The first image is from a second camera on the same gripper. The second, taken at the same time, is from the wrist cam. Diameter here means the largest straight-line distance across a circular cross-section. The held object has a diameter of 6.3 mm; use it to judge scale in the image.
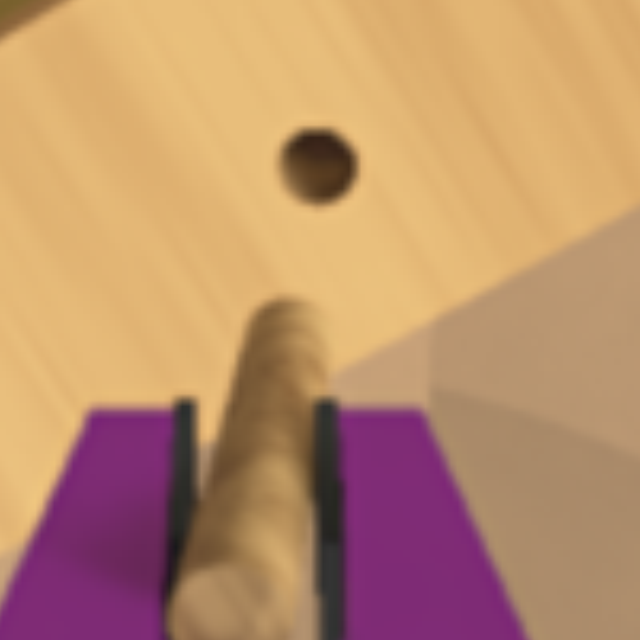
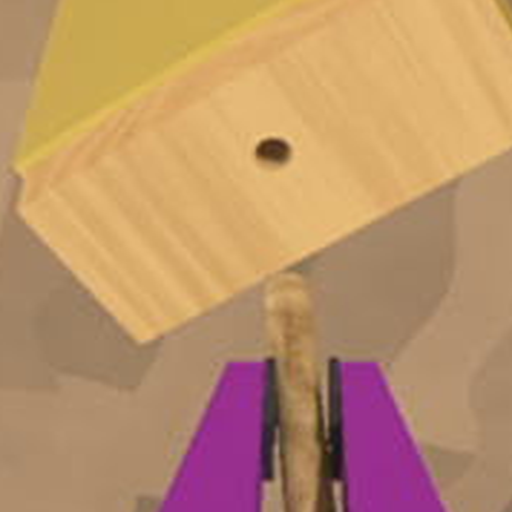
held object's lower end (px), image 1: (289, 341)
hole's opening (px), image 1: (317, 166)
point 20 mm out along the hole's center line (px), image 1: (305, 236)
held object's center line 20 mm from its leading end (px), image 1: (268, 442)
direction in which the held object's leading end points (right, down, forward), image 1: [0.08, -0.25, 0.96]
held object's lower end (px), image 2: (286, 289)
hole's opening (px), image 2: (273, 154)
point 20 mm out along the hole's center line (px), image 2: (279, 216)
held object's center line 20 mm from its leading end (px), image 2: (296, 382)
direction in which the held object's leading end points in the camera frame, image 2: [-0.08, -0.61, 0.79]
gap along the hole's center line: 4.10 cm
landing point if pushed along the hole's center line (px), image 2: (273, 149)
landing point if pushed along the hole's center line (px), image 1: (317, 178)
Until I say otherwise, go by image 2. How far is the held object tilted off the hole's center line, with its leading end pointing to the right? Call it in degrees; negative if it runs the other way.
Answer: 0
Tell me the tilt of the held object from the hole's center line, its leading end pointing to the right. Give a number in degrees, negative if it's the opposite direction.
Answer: 0
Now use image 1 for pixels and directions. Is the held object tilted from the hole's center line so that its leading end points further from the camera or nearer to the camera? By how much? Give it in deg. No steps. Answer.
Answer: further, 1 degree
